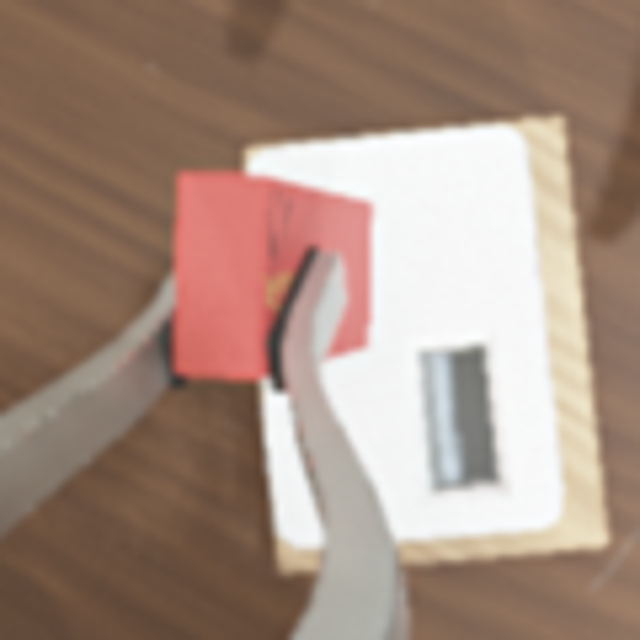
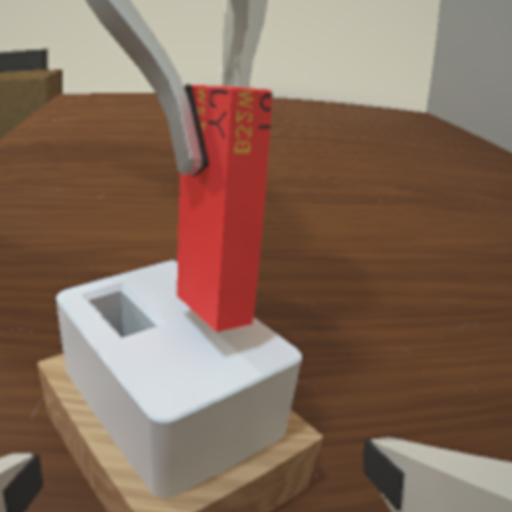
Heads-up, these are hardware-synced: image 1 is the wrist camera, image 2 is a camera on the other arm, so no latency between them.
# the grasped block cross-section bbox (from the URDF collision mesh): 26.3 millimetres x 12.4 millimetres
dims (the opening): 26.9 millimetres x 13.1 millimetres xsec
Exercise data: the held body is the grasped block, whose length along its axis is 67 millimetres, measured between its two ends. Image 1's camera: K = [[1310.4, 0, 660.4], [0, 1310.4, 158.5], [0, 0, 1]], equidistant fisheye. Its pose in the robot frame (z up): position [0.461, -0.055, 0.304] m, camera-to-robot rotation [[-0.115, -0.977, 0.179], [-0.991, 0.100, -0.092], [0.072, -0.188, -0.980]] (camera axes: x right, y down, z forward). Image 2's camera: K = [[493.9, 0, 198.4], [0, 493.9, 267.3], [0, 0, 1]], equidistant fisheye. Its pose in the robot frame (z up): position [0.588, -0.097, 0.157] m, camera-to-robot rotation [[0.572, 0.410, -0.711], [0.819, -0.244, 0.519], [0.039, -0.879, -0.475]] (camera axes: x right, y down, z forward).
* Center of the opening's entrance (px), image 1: (457, 417)
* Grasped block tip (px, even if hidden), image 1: (340, 273)
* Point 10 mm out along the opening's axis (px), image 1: (452, 417)
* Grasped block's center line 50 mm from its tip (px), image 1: (257, 274)
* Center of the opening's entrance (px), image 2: (121, 307)
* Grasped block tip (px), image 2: (212, 311)
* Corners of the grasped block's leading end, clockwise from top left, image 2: (178, 298), (208, 293), (249, 325), (216, 332)
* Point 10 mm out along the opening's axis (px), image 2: (120, 282)
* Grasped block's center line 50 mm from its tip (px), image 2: (222, 147)
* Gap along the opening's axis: 8.1 mm
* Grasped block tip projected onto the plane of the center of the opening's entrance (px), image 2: (211, 332)
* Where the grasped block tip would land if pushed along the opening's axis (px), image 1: (347, 277)
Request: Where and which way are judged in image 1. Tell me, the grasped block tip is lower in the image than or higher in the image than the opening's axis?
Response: Higher
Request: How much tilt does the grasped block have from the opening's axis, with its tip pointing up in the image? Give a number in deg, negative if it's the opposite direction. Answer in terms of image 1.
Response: 6
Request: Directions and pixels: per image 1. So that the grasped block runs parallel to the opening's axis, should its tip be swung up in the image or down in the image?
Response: Down
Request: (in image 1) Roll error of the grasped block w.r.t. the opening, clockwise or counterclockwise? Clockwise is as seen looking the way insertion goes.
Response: Clockwise
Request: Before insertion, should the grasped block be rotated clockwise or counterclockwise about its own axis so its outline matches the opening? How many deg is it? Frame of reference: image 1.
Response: Counterclockwise, 7 degrees
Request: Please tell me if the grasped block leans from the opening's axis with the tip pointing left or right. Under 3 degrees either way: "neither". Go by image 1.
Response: Right
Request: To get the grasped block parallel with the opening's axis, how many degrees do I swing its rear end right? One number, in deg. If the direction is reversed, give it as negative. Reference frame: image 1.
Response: 4
